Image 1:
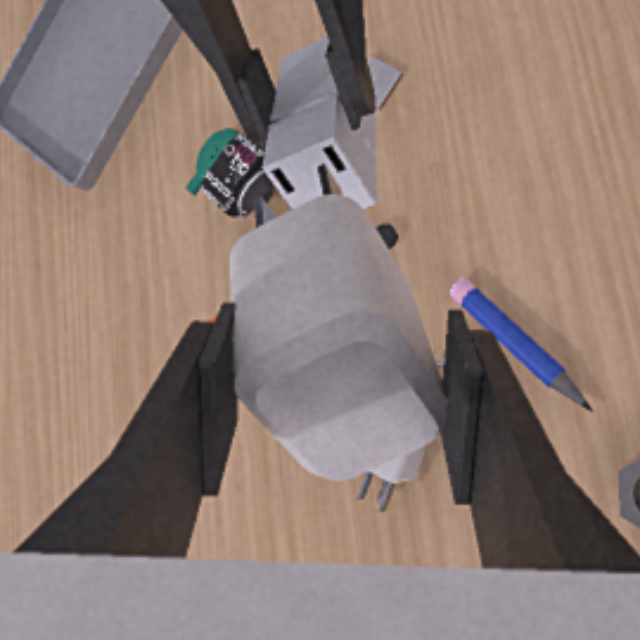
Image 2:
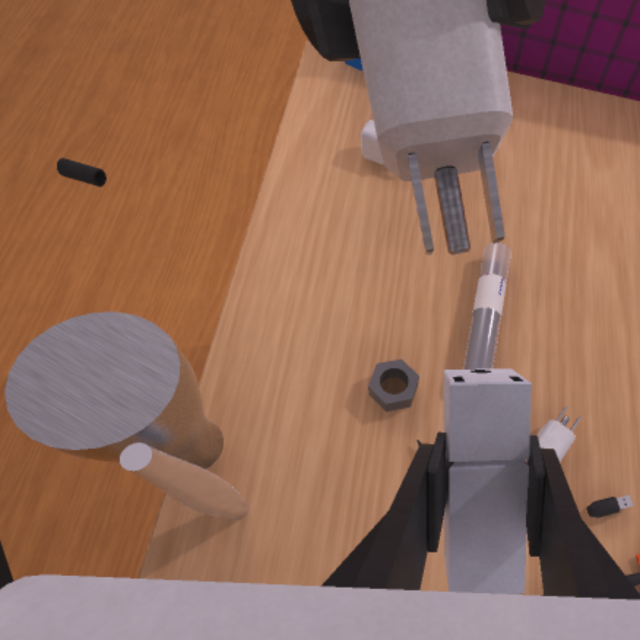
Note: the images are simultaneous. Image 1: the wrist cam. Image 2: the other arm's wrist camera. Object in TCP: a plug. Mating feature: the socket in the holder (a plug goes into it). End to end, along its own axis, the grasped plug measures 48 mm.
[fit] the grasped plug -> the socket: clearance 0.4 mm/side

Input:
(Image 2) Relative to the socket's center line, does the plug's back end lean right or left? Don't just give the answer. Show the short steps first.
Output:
Tip at (462, 250)
30 mm back along its center line: (431, 77)
If it were straight, that would be at (462, 76)
The difference has a component of 30.9 px left
At about 5.59 px/mm, that's 30.9 / 5.59 = 5.5 mm
Its back end leans asin(5.5 / 30) = 11° that way, so its tip points right
Answer: left
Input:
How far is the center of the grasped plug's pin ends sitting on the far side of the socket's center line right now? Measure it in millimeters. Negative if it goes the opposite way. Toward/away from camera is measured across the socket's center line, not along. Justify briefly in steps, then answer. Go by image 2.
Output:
Image 2: tip at (462, 250), socket at (484, 375)
Image 1: tip at (311, 213), socket at (320, 187)
Let g be the gap along the axis, d the offset away from image 2's camera, and s the offset to the right in image 2
s ≈ -4.8 mm
In image 2 it looks 23.9 mm out along the axis: 0.99 g + 0.15 d = 23.9
In image 1 it looks 4.9 mm out along the axis: 0.61 g + 0.72 d + 0.34 s = 4.9
Solving: g = 26.1 mm, d = -13.1 mm
Answer: -13.1
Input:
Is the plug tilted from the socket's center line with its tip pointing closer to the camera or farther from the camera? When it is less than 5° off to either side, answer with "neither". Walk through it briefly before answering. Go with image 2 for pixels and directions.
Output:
If it were straight, the plug would be seen about 96° from end-on
It's seen about 95° from end-on
Its back end leans 96 - 95 = 1° closer to the camera, so its tip points farther from the camera
Answer: neither
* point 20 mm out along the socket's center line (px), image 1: (315, 248)
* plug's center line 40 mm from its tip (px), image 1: (342, 373)
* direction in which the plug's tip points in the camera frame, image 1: [-0.14, -0.59, 0.80]
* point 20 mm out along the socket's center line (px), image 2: (485, 286)
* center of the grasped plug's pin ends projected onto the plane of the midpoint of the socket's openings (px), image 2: (461, 384)
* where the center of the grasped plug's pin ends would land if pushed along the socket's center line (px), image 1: (318, 133)
